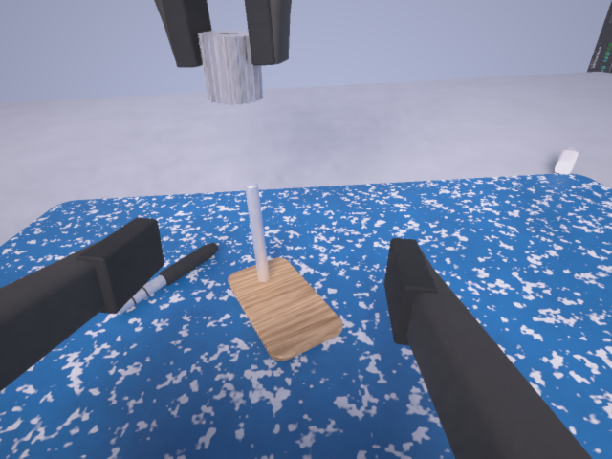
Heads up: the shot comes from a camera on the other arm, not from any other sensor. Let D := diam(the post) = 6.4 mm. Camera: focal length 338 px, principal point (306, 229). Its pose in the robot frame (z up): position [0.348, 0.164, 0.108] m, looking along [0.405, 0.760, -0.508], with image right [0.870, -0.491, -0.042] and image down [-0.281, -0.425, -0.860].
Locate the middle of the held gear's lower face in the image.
(235, 97)
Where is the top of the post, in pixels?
(251, 183)
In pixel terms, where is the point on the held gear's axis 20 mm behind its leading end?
(230, 43)
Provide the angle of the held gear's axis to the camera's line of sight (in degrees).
76 deg
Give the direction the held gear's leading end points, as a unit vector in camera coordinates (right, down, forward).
[-0.02, 0.81, 0.58]
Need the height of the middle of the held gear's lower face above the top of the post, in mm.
39.3 mm
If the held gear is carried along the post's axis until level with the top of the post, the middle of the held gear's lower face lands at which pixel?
(247, 184)
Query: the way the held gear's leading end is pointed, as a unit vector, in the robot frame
[-0.01, 0.11, -0.99]
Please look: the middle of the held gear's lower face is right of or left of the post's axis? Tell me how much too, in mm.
Left, 1.7 mm
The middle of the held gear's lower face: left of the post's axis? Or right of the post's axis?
Left
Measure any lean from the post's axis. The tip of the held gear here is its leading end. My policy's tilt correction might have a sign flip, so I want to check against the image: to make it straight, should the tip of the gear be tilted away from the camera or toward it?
The tip should be tilted toward the camera.
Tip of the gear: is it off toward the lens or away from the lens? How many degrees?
Away from the lens, 6°
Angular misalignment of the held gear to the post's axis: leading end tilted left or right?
Left
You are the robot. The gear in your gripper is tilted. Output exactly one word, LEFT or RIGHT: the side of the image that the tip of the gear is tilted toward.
LEFT
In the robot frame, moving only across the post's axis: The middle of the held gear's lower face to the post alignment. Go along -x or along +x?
+x
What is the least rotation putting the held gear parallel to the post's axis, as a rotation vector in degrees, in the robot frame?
[-6, 0, 0]
